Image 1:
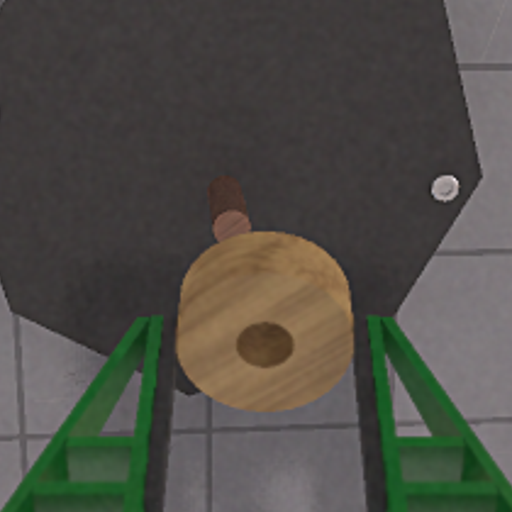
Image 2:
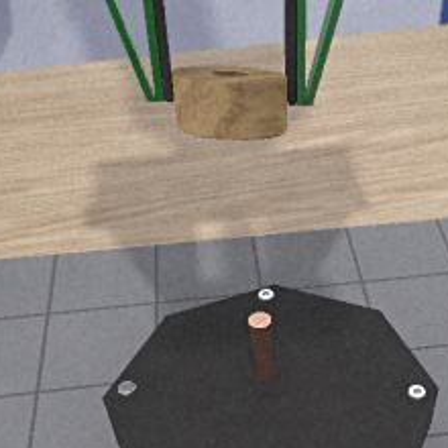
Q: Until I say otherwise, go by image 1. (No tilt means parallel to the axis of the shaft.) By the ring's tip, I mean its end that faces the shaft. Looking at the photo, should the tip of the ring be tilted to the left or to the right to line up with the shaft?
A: To the left.
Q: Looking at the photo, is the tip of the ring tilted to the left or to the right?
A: To the right.
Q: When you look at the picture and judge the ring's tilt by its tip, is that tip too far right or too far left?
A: The tip is too far right.
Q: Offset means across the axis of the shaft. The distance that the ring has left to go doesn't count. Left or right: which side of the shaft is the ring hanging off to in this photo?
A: right
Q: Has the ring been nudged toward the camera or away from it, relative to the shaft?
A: Toward it
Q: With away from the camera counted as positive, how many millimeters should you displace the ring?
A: 10.4 mm
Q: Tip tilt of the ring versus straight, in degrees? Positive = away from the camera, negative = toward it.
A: -14°
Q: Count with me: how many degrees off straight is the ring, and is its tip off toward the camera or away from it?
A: 14 degrees, toward the camera.
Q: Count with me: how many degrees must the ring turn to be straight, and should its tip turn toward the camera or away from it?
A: 14 degrees, away from the camera.
